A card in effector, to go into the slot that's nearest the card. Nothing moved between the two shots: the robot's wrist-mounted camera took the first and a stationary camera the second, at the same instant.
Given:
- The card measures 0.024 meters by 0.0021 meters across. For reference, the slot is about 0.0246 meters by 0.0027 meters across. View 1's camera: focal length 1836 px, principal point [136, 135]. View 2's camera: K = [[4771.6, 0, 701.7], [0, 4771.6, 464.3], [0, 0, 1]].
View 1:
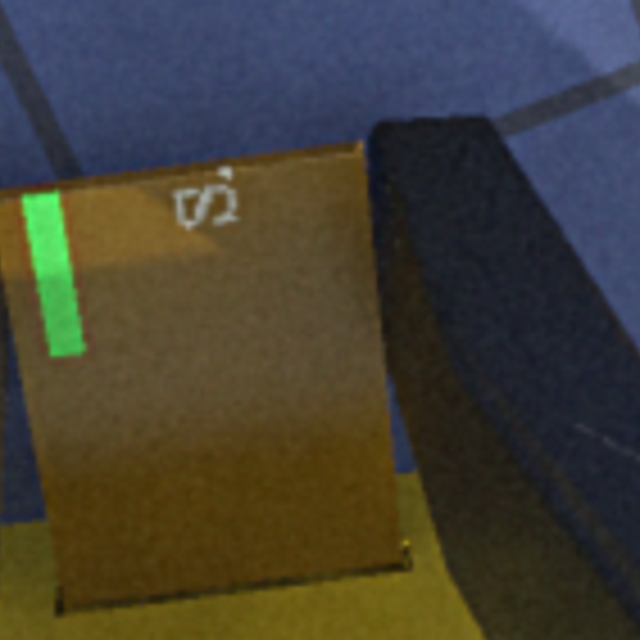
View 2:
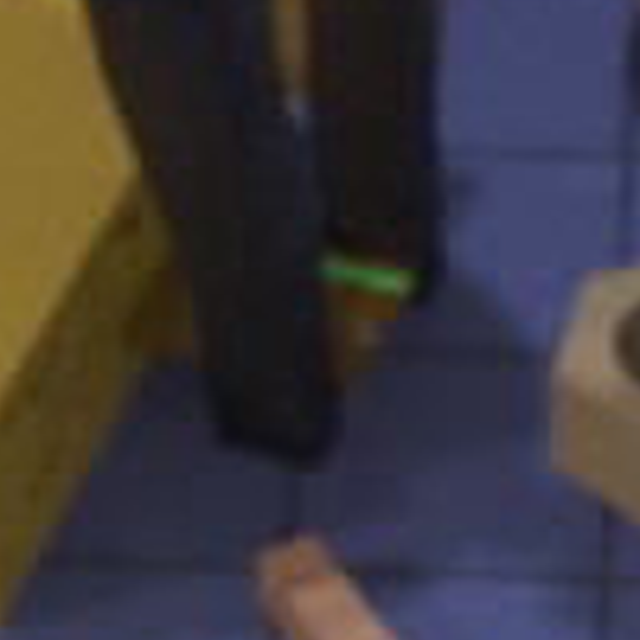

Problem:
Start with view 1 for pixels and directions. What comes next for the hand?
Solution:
It's lined up and straight, so slide it straight in.
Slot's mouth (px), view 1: [232, 578]
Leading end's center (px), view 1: [232, 577]
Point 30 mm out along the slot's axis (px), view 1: [180, 200]
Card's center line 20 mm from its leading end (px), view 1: [198, 333]
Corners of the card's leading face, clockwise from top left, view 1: [64, 590], [398, 546], [403, 564], [64, 608]
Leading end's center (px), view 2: [157, 282]
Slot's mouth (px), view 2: [156, 282]
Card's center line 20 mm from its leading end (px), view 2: [299, 314]
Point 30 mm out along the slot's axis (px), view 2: [369, 331]
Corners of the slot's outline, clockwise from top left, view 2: [190, 216], [191, 231], [122, 350], [121, 335]
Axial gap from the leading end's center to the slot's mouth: 0 mm
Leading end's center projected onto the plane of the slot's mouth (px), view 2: [156, 282]
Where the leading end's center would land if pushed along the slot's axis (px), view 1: [232, 579]
